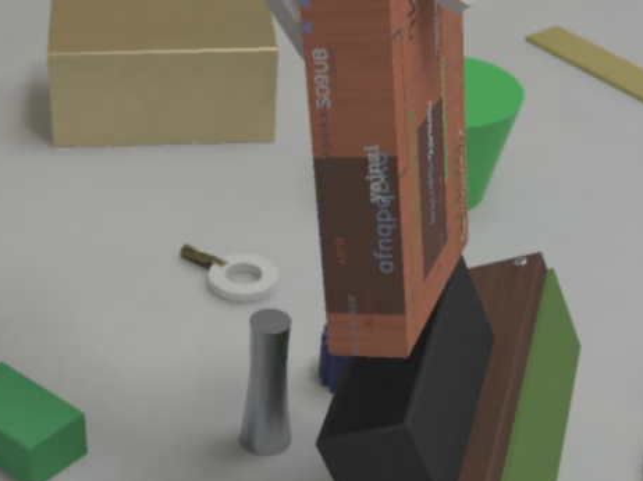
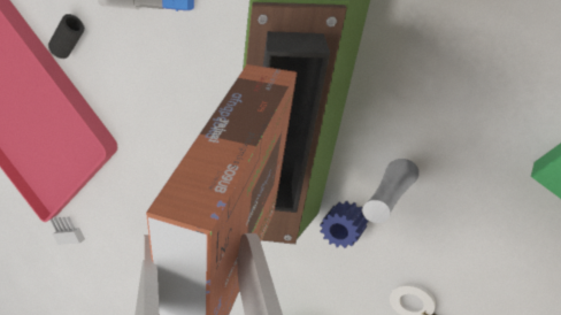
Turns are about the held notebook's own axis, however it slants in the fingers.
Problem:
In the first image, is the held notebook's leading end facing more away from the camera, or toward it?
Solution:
away
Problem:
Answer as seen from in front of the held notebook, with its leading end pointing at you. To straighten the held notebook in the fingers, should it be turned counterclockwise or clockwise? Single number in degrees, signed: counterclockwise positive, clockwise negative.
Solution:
6
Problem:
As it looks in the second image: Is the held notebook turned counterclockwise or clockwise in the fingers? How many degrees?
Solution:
6° counterclockwise
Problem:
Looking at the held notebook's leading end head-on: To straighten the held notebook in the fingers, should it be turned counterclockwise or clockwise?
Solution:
counterclockwise
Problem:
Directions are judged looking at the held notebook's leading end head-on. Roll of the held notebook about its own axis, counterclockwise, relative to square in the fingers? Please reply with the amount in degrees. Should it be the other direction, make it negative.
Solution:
-6
